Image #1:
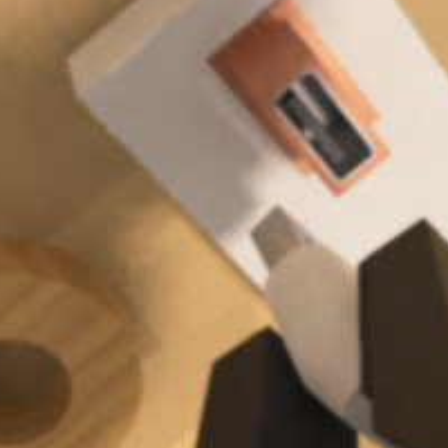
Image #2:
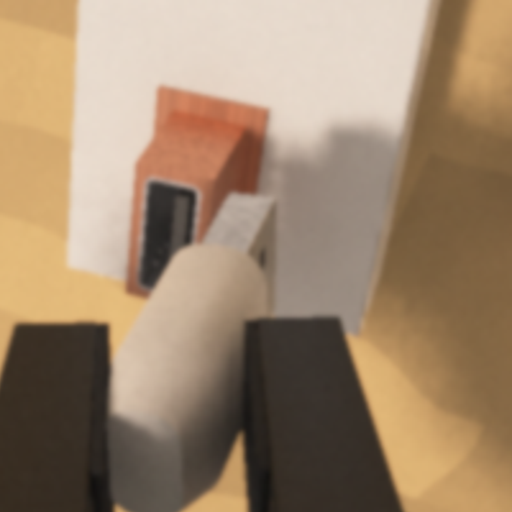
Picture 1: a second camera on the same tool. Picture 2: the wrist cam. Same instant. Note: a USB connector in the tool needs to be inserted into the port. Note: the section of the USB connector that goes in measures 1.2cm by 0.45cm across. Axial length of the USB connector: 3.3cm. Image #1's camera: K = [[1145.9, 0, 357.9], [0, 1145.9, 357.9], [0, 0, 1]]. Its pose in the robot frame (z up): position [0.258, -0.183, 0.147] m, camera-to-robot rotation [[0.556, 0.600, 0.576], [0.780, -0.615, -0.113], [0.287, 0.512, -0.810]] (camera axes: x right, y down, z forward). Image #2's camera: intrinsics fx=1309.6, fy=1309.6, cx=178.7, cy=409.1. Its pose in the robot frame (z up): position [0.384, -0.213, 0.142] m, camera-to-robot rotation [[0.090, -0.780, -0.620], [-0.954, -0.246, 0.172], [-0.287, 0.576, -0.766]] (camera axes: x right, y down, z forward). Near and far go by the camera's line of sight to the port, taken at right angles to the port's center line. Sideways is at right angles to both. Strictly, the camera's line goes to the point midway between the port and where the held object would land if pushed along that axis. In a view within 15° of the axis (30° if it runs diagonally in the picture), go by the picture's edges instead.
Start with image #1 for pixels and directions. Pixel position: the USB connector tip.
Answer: (300, 249)
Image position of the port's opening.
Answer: (325, 127)
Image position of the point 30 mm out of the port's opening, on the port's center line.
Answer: (413, 244)
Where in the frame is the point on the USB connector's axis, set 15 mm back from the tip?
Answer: (337, 315)
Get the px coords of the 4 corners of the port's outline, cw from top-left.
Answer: (272, 101), (310, 70), (375, 153), (339, 182)
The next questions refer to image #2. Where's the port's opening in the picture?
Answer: (167, 239)
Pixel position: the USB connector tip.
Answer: (253, 251)
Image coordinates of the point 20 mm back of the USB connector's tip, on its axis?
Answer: (194, 368)
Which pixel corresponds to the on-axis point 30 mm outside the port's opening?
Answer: (64, 406)
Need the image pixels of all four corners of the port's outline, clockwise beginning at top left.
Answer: (148, 178), (198, 189), (186, 296), (139, 285)
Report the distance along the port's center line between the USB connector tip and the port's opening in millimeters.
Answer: 7.7 mm
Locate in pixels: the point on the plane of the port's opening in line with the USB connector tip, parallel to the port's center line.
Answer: (272, 213)
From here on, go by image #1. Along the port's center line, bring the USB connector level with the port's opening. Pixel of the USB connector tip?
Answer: (283, 220)
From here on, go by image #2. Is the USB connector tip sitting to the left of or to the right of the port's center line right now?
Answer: Right
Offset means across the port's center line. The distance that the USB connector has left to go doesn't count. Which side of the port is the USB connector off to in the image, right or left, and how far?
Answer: Right, 7.9 mm
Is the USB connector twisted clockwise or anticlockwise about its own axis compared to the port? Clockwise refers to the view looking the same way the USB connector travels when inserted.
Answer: Anticlockwise
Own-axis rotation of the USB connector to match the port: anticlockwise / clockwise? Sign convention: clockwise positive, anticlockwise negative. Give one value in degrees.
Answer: 8
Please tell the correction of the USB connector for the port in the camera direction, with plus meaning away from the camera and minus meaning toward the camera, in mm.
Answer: +8.7 mm
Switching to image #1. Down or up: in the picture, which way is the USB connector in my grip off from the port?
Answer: down
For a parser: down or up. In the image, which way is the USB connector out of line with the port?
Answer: down
